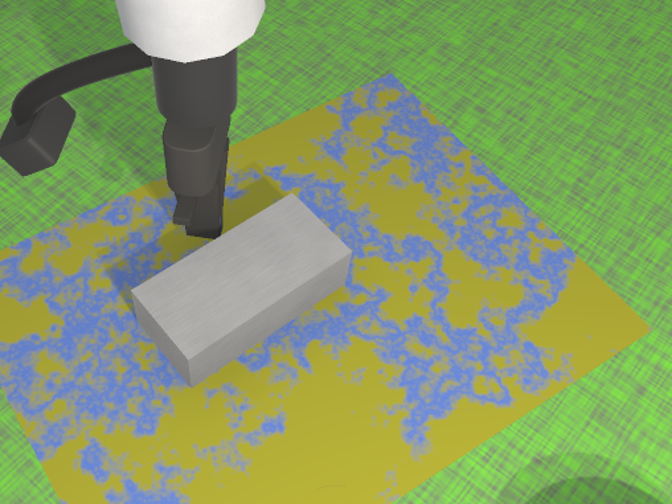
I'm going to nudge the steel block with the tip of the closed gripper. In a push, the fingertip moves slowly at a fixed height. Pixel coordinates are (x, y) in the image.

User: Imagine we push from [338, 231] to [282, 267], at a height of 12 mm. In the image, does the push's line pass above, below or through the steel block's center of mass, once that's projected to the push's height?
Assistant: Through it

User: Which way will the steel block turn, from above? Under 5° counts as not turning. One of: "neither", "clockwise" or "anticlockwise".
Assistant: neither
